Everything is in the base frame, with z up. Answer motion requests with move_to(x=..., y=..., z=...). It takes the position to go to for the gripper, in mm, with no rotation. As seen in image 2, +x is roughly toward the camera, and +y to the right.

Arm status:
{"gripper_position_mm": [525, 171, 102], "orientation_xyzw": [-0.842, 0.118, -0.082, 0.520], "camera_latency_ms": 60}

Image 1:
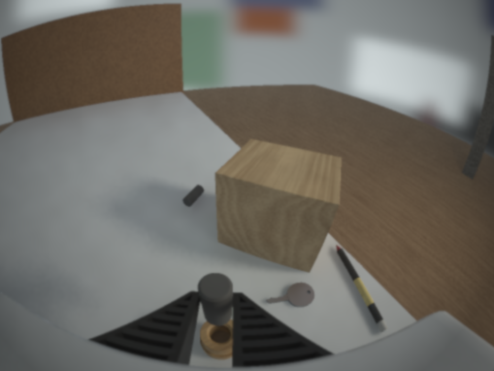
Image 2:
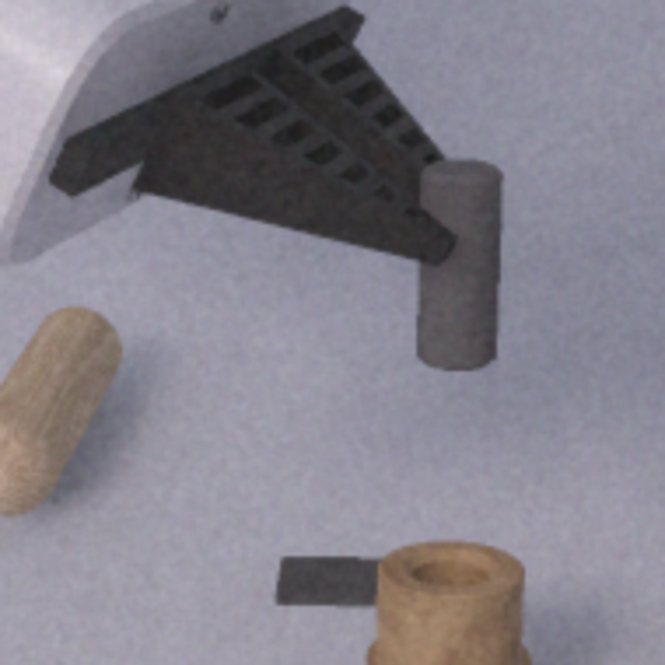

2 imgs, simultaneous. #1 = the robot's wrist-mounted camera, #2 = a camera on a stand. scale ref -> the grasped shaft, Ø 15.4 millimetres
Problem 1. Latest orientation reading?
[-0.842, 0.118, -0.082, 0.520]

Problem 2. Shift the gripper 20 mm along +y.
move_to(x=525, y=191, z=102)
